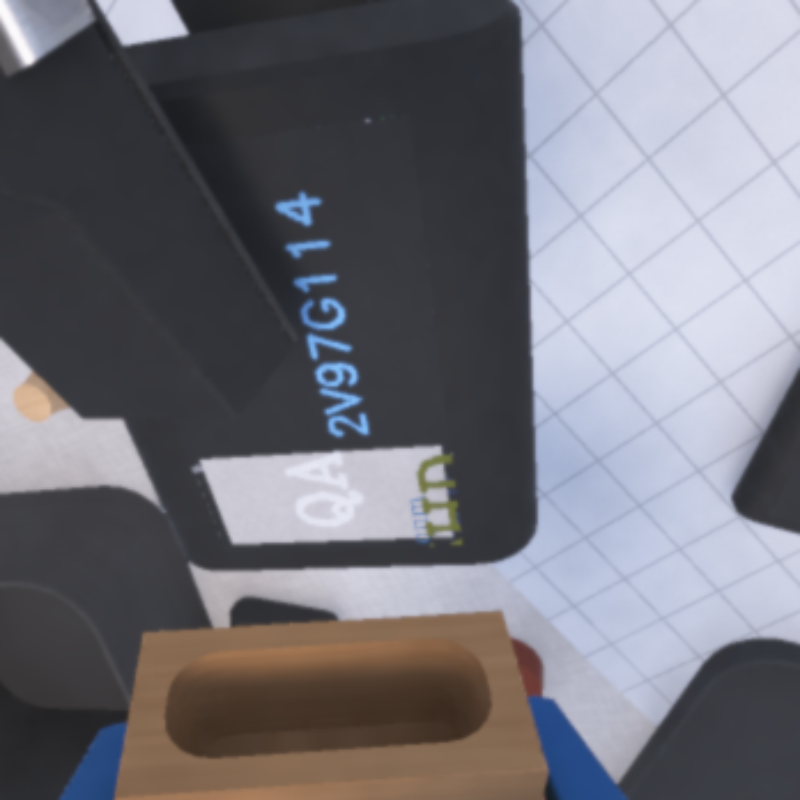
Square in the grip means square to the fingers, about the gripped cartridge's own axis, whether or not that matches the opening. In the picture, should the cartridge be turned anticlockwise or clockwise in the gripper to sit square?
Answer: clockwise

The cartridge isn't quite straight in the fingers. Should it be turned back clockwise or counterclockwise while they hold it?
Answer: It should be turned back clockwise, 23 degrees.

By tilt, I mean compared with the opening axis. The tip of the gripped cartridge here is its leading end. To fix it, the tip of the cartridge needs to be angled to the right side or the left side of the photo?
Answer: It needs to be angled to the left side.

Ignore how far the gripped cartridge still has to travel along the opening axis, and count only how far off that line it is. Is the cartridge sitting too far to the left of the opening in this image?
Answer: No

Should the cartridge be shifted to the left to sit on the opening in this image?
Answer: Yes

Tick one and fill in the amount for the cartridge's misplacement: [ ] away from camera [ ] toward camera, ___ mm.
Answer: Away from camera, 5.0 mm

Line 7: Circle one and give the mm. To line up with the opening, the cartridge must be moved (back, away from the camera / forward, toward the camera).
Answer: Forward, toward the camera, 5.0 mm

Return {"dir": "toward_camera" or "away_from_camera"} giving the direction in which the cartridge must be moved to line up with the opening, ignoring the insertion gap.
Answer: {"dir": "toward_camera"}

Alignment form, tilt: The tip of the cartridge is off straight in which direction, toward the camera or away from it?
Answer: The tip is off straight by 3° away from the camera.

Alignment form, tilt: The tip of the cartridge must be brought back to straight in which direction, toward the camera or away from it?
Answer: The tip must be brought back 3° toward the camera.

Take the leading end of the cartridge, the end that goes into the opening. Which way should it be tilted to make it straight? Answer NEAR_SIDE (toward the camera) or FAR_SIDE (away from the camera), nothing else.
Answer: NEAR_SIDE

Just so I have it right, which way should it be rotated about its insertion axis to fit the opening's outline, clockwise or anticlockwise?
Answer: Anticlockwise
